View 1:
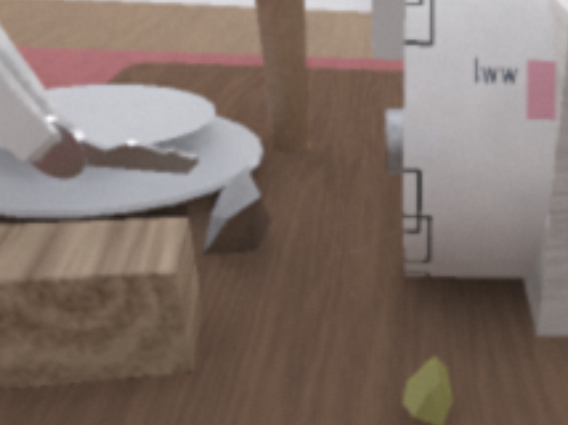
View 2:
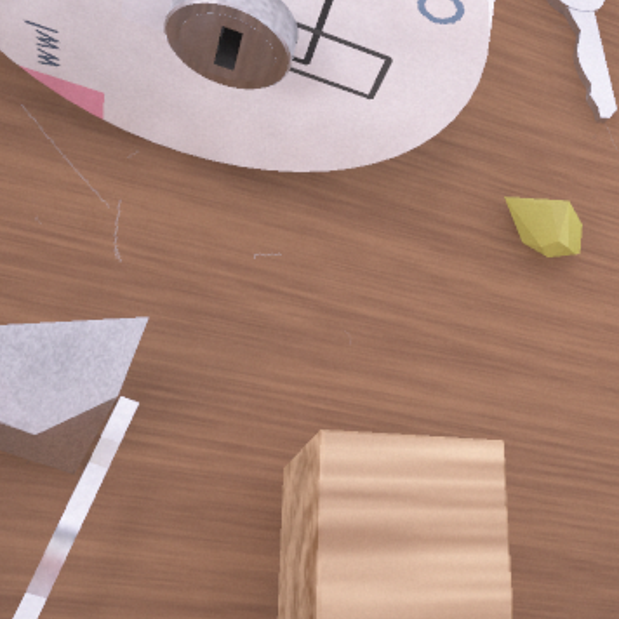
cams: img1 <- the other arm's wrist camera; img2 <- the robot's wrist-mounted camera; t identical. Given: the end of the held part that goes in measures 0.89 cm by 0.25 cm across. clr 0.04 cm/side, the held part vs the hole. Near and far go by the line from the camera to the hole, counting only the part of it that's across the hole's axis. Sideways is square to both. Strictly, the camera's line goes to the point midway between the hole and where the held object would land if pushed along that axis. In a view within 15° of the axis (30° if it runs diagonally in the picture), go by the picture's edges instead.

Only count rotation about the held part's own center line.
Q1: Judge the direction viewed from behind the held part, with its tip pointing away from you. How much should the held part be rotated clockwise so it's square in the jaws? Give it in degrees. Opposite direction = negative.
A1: -24

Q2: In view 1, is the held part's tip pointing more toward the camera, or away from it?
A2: toward

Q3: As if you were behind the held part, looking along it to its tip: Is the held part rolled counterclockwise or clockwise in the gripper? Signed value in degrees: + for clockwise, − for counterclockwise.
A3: +24

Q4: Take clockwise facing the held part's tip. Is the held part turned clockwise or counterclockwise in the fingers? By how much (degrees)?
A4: counterclockwise, 24°

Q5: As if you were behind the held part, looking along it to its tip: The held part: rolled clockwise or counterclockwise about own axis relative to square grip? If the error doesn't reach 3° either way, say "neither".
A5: clockwise
